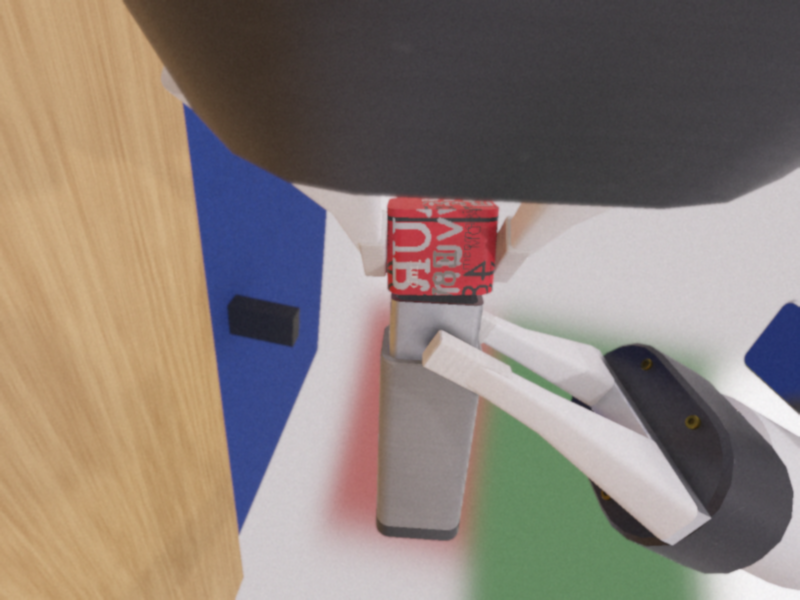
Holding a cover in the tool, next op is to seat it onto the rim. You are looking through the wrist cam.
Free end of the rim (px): (436, 288)
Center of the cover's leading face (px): (438, 281)
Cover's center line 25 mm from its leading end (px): (440, 207)
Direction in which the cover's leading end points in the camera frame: [0.00, 0.93, 0.36]
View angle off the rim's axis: 65.2 deg
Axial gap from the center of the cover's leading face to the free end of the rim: 2.7 mm
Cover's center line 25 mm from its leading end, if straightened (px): (444, 209)
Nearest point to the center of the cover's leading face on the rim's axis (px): (437, 281)
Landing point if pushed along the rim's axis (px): (437, 288)
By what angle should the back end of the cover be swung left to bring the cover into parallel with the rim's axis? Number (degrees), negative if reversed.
-3.0
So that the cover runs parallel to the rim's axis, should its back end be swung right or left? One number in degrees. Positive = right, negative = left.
3.0
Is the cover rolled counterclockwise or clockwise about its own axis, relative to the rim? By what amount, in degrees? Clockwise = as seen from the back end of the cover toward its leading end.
Counterclockwise, 1.5 deg
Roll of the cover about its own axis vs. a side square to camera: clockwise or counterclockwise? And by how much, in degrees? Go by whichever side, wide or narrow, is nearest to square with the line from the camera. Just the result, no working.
Counterclockwise, 4.2 deg
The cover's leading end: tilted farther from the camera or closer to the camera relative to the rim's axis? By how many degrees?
Closer, 5.5 deg
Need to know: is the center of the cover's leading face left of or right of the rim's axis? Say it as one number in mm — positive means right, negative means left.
0.4
